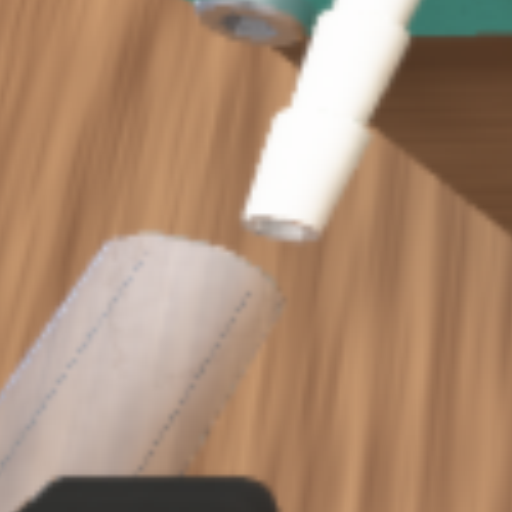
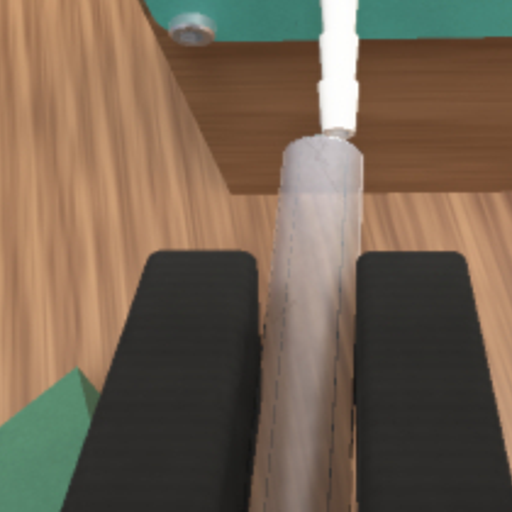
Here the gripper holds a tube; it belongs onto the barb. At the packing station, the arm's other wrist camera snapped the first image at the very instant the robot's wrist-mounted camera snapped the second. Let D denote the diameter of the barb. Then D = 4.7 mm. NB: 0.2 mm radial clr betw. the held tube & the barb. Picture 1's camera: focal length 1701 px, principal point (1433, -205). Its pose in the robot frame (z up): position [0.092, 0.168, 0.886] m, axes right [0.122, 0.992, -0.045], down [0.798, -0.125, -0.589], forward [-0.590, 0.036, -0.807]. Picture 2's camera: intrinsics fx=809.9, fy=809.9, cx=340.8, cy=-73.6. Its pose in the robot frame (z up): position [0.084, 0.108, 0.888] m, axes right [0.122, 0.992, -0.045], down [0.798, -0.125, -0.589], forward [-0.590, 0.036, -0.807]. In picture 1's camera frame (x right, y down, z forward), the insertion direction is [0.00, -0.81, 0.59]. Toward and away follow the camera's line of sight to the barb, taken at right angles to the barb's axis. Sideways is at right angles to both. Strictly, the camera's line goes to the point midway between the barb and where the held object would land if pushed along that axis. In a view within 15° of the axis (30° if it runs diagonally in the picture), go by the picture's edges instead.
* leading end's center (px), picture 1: (196, 276)
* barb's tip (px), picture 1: (281, 229)
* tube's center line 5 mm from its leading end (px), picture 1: (136, 368)
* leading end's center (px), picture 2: (323, 156)
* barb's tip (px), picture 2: (338, 133)
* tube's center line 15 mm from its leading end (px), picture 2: (312, 300)
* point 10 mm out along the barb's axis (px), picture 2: (337, 225)
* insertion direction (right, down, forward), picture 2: [0.00, -0.81, 0.59]
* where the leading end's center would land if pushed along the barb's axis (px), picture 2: (324, 124)
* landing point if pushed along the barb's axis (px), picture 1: (225, 210)
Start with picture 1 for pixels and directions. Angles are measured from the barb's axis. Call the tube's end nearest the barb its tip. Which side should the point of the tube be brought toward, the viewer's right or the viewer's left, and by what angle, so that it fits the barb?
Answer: The viewer's left, 8°
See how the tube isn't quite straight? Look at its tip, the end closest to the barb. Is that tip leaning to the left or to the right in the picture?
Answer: Right
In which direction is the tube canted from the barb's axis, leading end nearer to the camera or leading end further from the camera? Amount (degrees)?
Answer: further, 7 deg
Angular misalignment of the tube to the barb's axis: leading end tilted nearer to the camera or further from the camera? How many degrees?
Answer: further, 7 deg
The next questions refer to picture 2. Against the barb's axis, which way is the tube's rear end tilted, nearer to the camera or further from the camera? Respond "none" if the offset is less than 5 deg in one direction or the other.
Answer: nearer
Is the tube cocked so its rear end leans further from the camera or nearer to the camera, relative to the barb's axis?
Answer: nearer
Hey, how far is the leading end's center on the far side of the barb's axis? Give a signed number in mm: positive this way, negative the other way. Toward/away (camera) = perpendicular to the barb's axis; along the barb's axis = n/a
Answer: -2.4
